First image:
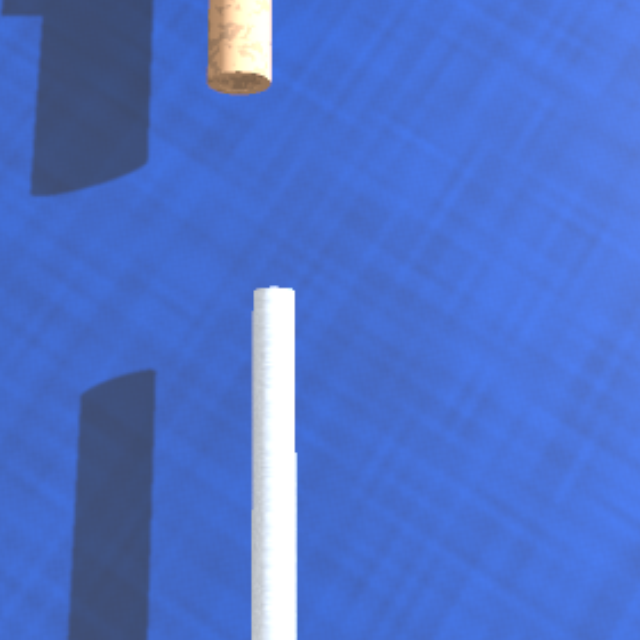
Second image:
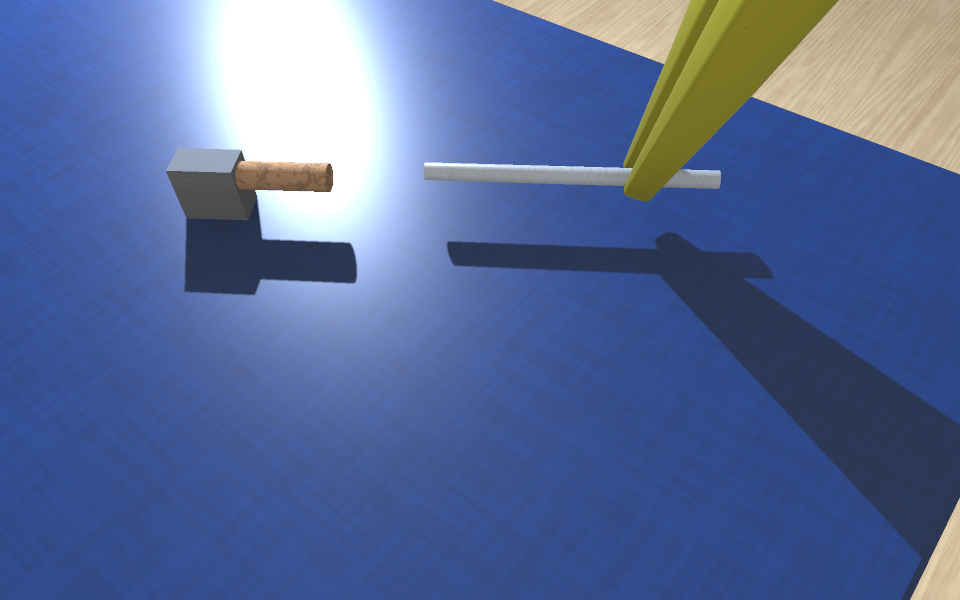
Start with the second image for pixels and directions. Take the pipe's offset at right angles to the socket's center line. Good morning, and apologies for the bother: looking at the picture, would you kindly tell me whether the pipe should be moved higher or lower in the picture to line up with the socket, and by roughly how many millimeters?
Lower, by 3.5 mm
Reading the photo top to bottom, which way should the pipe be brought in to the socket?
Toward the bottom
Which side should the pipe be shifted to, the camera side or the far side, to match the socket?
The camera side, 4.7 mm.
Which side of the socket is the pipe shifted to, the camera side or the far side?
The far side, 4.7 mm.
